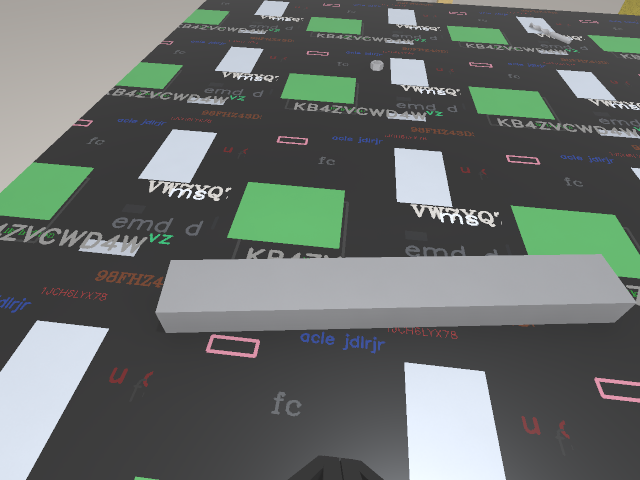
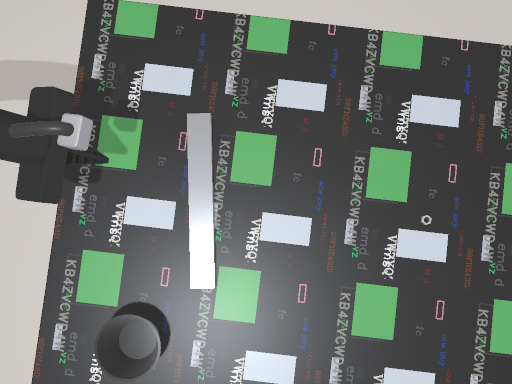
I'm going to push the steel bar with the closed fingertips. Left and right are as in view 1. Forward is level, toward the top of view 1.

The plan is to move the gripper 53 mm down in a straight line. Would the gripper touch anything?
No.
